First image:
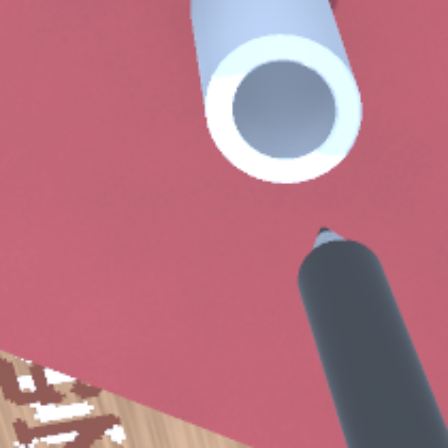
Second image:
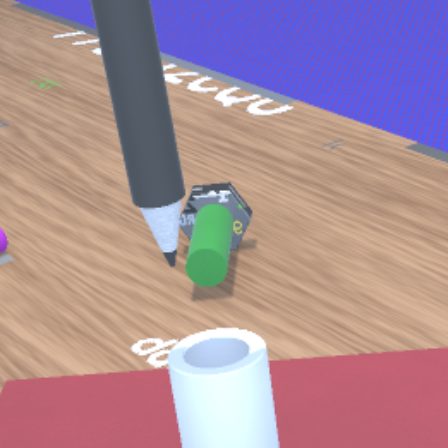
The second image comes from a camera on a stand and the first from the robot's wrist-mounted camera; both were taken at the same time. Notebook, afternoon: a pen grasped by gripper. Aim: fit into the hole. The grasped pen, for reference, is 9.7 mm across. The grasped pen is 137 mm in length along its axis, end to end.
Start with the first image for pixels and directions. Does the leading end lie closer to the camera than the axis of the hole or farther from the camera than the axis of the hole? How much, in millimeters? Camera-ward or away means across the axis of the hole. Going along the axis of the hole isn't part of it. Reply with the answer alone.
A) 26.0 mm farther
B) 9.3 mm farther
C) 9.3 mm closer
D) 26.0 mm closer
B

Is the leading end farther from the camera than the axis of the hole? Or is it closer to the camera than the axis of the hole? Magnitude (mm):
Farther, 9.3 mm

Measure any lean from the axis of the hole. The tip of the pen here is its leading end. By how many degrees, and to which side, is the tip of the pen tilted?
2° to the left

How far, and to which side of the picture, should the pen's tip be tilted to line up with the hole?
2° to the right

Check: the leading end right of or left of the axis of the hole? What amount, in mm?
Right, 1.1 mm

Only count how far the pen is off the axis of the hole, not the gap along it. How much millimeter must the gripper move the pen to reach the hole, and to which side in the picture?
1.1 mm to the left
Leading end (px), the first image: (323, 230)
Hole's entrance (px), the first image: (284, 111)
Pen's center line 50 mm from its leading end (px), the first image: (396, 434)
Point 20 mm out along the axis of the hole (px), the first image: (300, 176)
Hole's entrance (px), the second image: (216, 350)
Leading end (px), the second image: (172, 265)
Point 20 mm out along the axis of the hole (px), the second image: (201, 252)
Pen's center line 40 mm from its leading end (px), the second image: (130, 53)
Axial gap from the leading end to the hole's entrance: 15.1 mm
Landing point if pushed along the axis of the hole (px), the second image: (184, 337)
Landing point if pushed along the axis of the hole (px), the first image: (311, 180)
